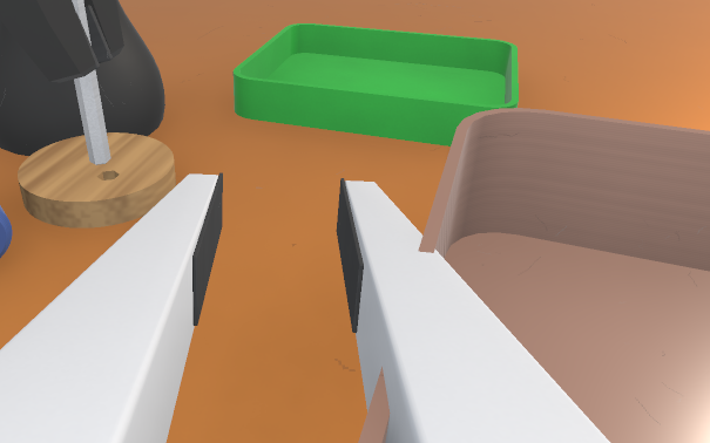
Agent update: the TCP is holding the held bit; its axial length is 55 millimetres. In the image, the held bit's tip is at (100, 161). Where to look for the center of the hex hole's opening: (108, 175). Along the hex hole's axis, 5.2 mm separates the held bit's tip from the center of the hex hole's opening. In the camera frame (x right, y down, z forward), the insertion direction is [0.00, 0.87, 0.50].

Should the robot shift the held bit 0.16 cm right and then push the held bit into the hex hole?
Not yet. Roll the held bit 3 deg clockwise, as seen from its rear end. Then make that move, and guide it straight in.
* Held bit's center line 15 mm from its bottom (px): (92, 114)
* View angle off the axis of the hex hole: 63 deg
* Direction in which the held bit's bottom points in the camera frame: [0.02, 0.87, 0.50]
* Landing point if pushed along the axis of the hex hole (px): (102, 176)
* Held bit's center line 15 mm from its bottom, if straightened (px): (93, 114)
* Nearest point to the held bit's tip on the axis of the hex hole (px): (105, 160)
